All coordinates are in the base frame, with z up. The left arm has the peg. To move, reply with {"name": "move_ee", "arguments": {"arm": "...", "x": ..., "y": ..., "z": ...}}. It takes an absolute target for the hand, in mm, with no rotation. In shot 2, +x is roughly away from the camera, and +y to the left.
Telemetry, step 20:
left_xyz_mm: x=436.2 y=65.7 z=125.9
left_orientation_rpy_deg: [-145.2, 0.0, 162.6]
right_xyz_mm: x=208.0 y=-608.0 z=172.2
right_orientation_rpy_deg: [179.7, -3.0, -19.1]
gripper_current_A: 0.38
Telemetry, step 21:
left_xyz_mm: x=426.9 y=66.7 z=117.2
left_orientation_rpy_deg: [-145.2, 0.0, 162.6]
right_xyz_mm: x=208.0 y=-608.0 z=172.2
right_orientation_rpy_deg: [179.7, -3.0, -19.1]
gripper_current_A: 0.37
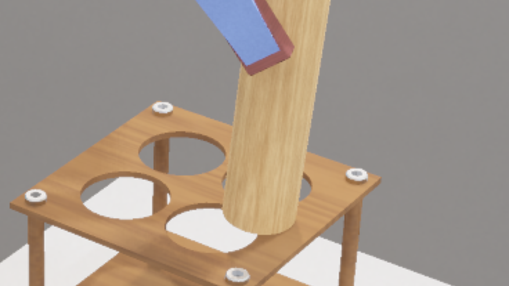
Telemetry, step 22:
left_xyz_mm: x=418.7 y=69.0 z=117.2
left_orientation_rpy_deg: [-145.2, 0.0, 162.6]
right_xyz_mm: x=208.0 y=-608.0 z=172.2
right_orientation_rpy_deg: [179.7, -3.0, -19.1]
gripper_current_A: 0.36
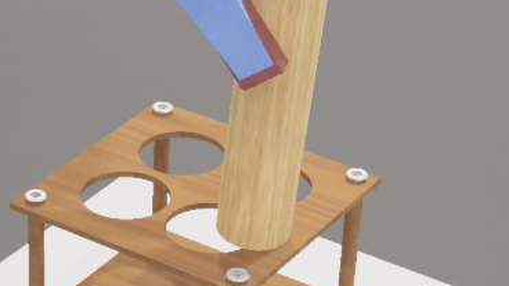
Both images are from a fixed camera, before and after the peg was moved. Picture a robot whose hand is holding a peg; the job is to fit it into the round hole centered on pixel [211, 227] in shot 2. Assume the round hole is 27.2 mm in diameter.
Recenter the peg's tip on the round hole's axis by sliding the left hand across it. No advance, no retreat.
{"name": "move_ee", "arguments": {"arm": "left", "x": 421.4, "y": 80.8, "z": 117.2}}

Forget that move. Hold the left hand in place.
{"name": "move_ee", "arguments": {"arm": "left", "x": 418.7, "y": 69.0, "z": 117.2}}
